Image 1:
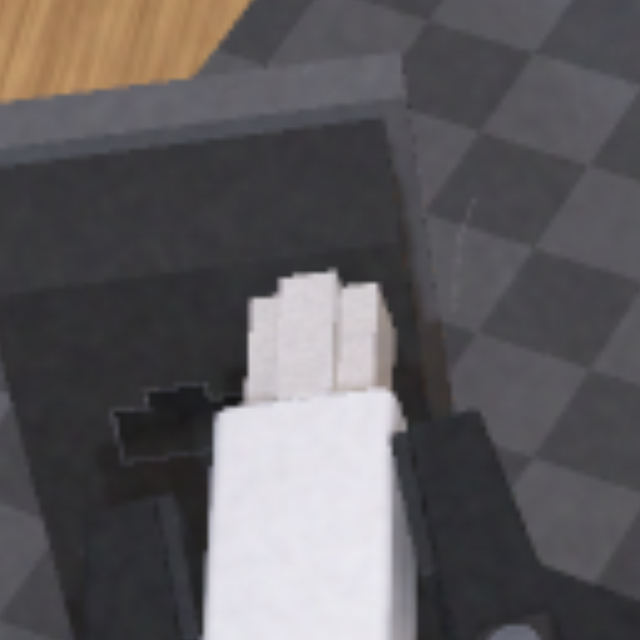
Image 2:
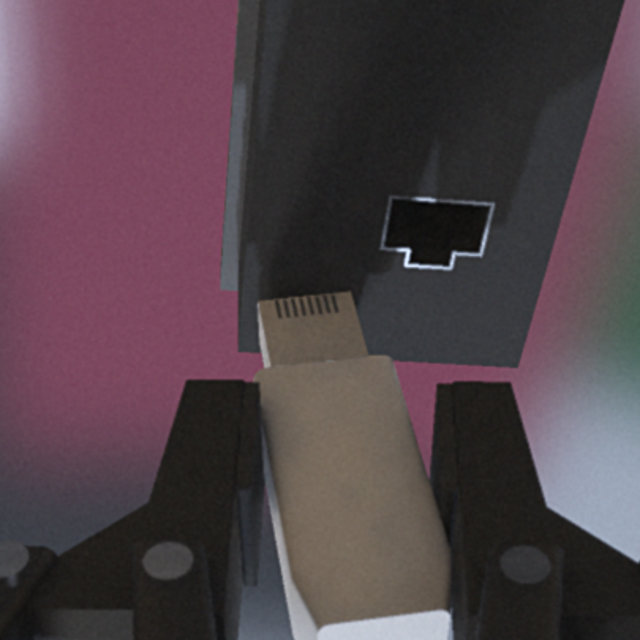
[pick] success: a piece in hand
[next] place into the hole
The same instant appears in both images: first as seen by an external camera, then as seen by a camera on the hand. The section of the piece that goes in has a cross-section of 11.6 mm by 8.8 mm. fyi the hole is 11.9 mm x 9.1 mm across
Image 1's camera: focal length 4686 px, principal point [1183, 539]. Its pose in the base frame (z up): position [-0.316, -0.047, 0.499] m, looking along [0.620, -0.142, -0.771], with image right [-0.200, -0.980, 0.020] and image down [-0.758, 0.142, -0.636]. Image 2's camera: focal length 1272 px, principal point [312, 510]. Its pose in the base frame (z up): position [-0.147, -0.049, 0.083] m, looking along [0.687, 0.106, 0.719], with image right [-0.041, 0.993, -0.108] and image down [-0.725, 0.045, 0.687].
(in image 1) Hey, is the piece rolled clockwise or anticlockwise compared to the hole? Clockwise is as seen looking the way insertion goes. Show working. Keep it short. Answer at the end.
Across its tip, its midline runs from [260, 321] to [385, 304]
Matched to the hole, that would run from [258, 316] to [387, 309]
So it's rolled about 7° anticlockwise
Answer: anticlockwise

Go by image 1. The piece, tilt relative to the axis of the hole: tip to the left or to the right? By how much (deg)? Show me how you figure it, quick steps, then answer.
Tip at [323, 312]
30 mm back along its center line: [312, 566]
If it were straight, that would be at [352, 563]
The difference has a component of 39.9 px to the left
At about 11.65 px/mm, that's 39.9 / 11.65 = 3.4 mm
Its back end leans asin(3.4 / 30) = 7° that way, so its tip points to the right
Answer: right, 7 degrees

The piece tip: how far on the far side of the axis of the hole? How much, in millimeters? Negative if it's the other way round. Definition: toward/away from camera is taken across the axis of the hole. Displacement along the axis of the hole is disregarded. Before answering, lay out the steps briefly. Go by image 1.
Image 1: tip at [323, 312], hole at [184, 428]
Image 2: tip at [304, 316], hole at [436, 226]
Let g be the gap along the axis, d the offset away from image 1's camera, and s the offset to the right in image 1
s ≈ 13.6 mm
In image 1 it looks -9.4 mm out along the axis: 0.75 g + 0.67 d - 0.01 s = -9.4
In image 2 it looks 7.4 mm out along the axis: 0.57 g - 0.76 d - 0.32 s = 7.4
Solving: g = 0.9 mm, d = -14.8 mm
Answer: -14.8

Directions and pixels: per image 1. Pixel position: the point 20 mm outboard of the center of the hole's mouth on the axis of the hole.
[199, 592]

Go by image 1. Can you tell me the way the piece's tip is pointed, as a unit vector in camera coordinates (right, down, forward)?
[-0.09, -0.77, 0.63]

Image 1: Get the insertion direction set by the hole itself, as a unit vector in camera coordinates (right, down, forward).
[-0.20, -0.76, 0.62]

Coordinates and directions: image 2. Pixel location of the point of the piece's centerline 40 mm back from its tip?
[361, 556]

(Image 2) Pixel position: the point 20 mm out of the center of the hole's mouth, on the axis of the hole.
[456, 331]

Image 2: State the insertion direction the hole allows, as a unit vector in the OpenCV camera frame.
[-0.04, -0.73, 0.69]

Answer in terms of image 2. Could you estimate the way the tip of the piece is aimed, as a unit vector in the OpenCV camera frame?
[-0.15, -0.73, 0.67]

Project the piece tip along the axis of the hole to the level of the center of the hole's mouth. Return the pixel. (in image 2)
[304, 312]

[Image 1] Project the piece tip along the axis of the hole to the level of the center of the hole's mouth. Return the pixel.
[322, 306]
